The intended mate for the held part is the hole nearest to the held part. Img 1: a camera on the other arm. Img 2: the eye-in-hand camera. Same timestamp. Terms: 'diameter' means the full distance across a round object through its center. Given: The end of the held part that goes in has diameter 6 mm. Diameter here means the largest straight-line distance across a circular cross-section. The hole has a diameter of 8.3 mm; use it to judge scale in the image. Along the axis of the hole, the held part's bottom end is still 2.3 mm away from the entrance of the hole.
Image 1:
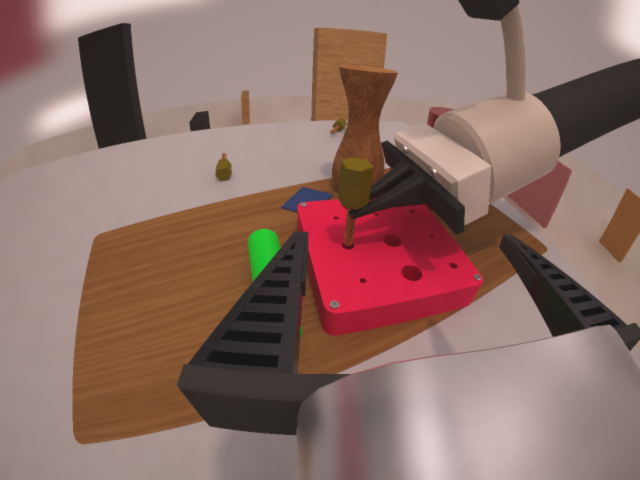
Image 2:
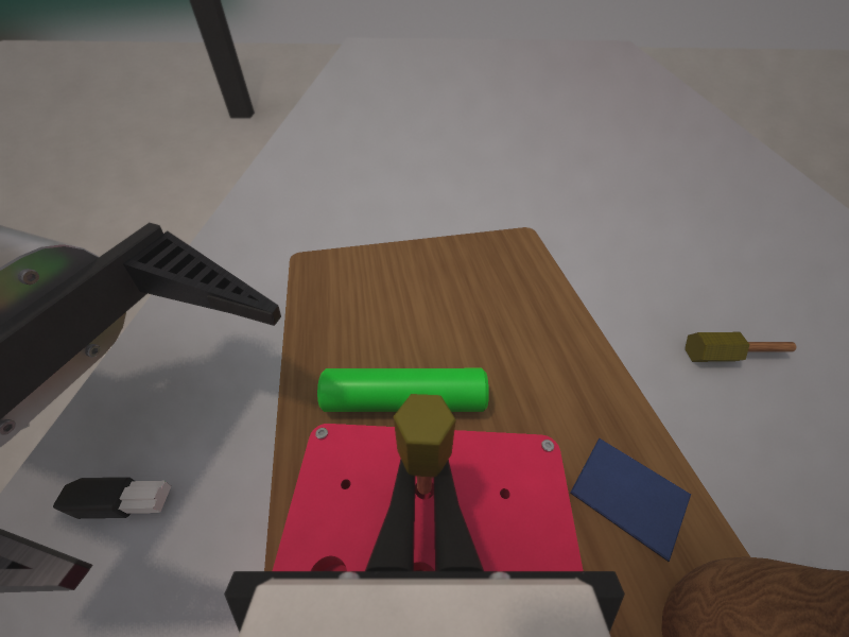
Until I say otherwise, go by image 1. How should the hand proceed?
It's lined up and straight, so guide it straight in.
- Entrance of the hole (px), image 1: (347,245)
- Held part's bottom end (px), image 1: (348,242)
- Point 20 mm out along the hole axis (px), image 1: (350,221)
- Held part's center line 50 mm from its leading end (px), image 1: (355,175)
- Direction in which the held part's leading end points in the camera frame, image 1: [-0.04, 0.78, 0.62]
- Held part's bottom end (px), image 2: (424,486)
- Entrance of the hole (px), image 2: (424,488)
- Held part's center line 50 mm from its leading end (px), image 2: (424,429)
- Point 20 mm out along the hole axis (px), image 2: (424,470)
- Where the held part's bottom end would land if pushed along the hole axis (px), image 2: (424,488)
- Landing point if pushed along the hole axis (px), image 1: (347,245)
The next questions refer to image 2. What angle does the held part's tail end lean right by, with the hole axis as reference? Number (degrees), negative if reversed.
0
